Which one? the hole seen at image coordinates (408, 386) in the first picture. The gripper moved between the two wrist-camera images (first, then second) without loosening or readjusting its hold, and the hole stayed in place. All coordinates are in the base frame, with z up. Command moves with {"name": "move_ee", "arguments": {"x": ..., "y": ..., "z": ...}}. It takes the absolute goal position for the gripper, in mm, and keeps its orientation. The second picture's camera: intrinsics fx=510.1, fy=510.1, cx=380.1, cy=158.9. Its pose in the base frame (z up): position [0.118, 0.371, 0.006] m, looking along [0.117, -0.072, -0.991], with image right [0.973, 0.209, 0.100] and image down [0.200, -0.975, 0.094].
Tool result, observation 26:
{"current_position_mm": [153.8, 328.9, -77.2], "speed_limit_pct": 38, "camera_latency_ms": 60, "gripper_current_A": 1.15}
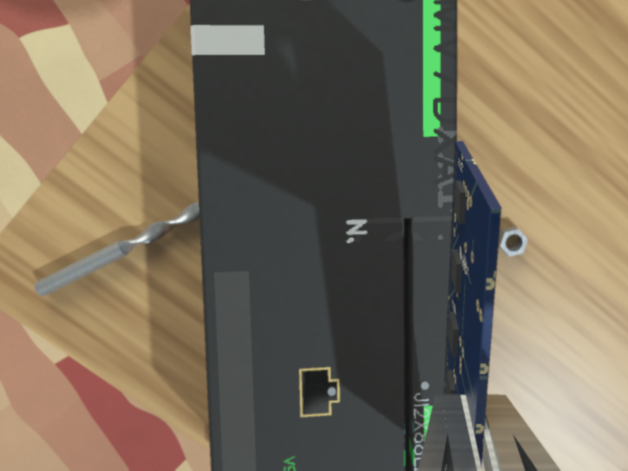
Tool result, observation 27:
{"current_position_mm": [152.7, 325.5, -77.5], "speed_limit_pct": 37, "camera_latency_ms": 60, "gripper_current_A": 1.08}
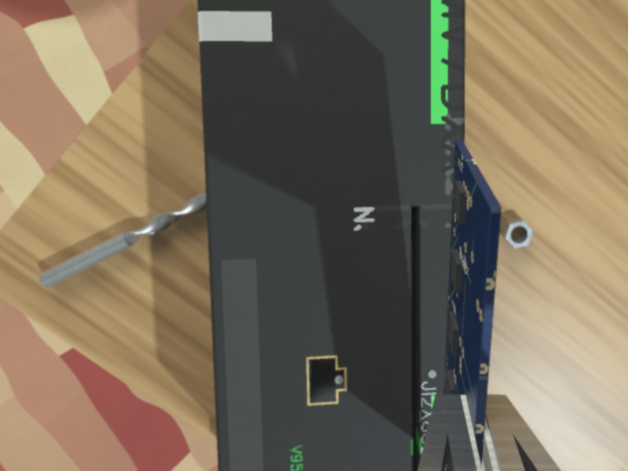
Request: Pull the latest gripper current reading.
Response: 1.08 A
